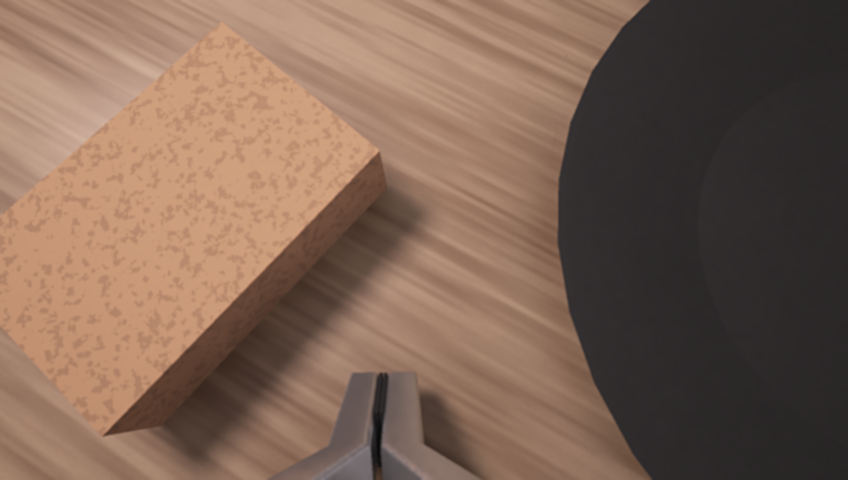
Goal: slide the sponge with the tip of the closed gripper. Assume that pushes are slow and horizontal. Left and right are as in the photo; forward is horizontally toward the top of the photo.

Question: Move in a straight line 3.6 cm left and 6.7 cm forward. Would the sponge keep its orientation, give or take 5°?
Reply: No.

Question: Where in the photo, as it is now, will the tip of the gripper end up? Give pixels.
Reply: (284, 191)

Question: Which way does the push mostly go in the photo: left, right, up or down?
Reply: up

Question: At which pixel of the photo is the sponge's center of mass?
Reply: (191, 221)

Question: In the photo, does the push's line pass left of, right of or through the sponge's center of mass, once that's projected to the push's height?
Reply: Right of it
